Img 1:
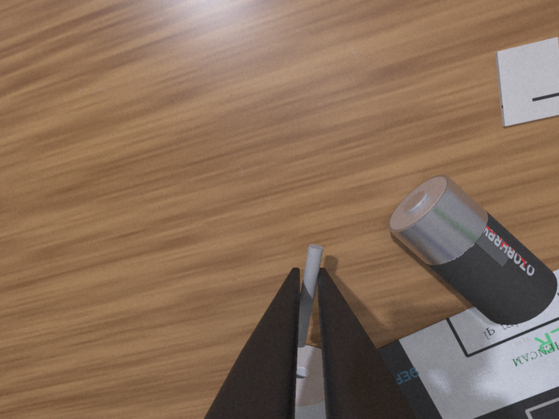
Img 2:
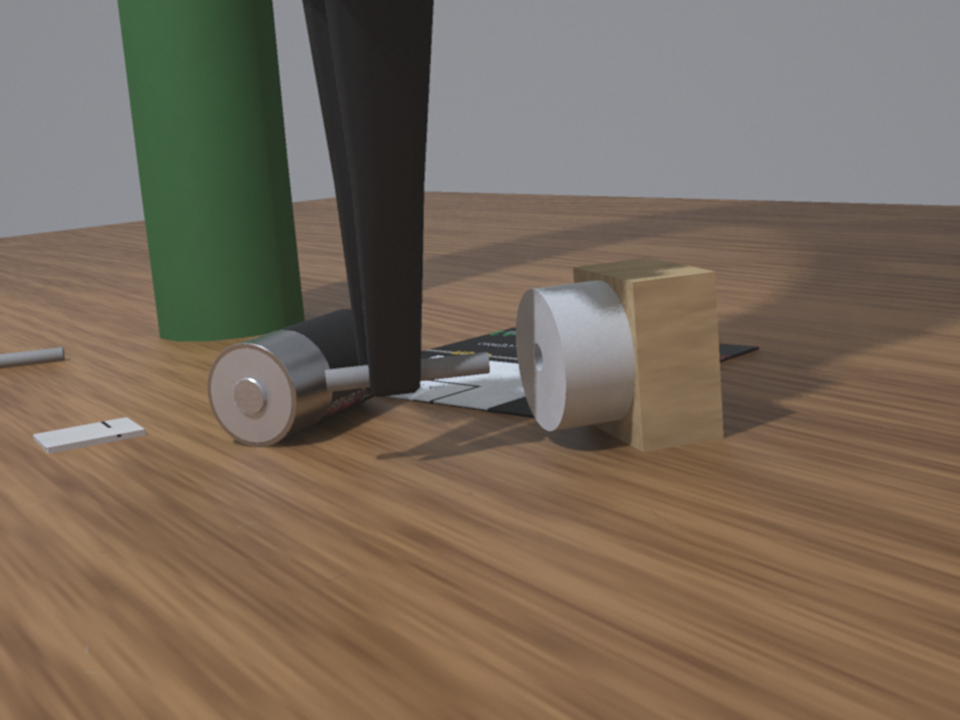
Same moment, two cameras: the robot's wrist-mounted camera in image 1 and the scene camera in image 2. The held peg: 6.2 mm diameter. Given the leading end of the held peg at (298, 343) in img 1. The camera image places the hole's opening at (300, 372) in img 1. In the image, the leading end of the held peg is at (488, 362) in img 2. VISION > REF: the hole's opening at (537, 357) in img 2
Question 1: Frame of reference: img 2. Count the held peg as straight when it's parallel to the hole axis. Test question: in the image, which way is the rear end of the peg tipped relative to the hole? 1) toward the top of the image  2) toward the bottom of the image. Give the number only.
1
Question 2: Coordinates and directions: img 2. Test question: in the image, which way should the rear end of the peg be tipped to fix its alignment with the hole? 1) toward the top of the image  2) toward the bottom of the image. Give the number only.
2
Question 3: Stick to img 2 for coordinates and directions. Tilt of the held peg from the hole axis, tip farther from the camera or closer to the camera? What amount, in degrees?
closer, 10°
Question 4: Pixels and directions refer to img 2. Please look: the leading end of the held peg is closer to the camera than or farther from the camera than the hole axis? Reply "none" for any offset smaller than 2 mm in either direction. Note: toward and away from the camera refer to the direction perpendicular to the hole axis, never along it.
none
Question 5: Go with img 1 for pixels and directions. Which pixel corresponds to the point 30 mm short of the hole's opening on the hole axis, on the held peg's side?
(299, 312)
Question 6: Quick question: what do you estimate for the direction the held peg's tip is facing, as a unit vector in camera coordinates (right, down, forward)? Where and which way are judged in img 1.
[-0.15, 0.97, 0.20]
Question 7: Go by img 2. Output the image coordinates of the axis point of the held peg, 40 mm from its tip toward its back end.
(347, 378)
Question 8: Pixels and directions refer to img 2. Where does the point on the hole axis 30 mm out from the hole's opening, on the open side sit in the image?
(437, 371)
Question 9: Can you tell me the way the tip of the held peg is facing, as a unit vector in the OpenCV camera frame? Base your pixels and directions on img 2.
[0.99, -0.11, 0.11]
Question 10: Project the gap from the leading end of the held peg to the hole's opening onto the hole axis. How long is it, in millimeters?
15 mm
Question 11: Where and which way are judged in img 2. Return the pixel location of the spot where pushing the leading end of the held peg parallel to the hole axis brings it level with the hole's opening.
(538, 355)
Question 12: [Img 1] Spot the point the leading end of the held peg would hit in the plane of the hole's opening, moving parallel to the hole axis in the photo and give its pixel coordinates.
(299, 373)
